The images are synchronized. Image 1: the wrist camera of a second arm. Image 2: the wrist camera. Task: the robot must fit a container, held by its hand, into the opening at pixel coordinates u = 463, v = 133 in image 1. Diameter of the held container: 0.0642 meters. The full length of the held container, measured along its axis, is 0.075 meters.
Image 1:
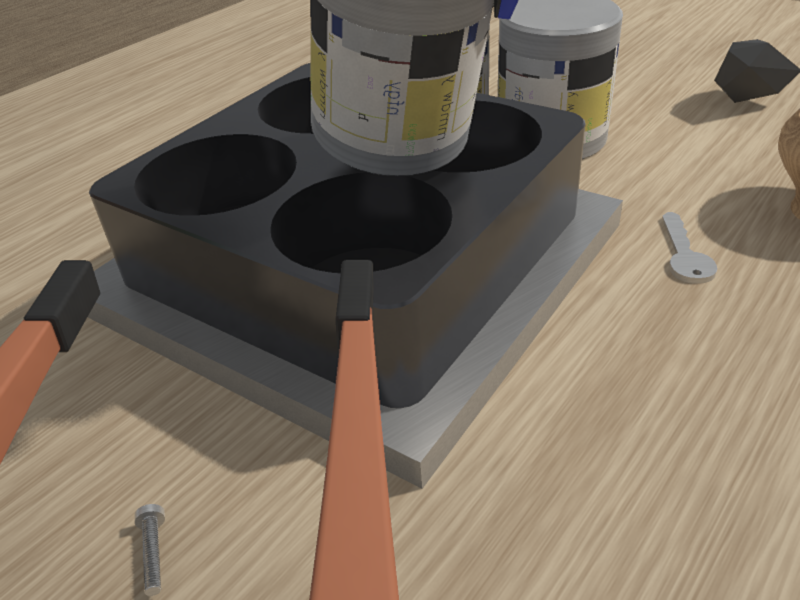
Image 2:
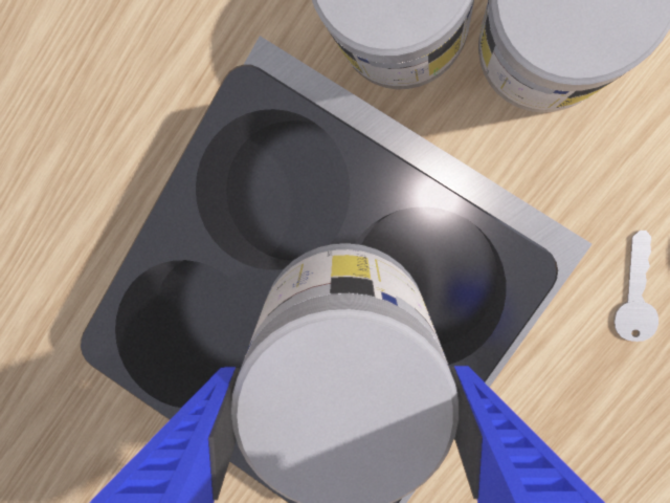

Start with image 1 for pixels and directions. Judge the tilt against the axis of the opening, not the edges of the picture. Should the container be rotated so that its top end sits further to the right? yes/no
no
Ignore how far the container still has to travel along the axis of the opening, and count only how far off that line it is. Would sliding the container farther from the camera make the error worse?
No
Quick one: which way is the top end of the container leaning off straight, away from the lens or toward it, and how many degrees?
Toward the lens, 10°
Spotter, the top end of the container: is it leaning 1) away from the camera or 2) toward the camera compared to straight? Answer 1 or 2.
2
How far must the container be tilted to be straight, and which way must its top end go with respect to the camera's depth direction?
10 degrees, top end away from the camera
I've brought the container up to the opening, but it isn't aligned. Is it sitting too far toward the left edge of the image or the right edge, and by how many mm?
The left edge, 30.6 mm
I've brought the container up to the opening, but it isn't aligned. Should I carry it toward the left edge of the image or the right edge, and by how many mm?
The right edge, 30.6 mm
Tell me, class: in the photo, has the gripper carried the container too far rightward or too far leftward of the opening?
It has carried it too far leftward.
